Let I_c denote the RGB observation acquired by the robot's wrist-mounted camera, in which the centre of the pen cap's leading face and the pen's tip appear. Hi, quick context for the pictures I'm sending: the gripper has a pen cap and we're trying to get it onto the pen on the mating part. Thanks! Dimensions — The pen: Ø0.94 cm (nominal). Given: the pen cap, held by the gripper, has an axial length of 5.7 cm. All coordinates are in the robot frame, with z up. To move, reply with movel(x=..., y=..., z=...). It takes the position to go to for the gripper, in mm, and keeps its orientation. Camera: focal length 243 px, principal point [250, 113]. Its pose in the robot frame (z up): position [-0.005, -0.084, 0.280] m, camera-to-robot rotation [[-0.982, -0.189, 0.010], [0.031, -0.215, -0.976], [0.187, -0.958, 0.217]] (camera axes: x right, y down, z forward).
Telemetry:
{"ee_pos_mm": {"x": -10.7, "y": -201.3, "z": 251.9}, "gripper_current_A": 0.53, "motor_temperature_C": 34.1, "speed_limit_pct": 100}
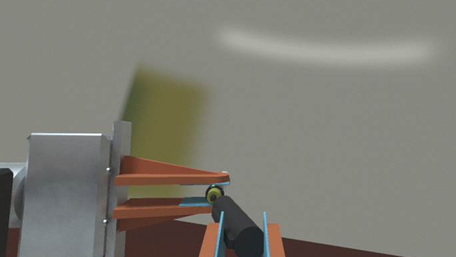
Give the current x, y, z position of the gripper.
{"x": -10.7, "y": -201.3, "z": 251.9}
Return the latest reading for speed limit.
100%
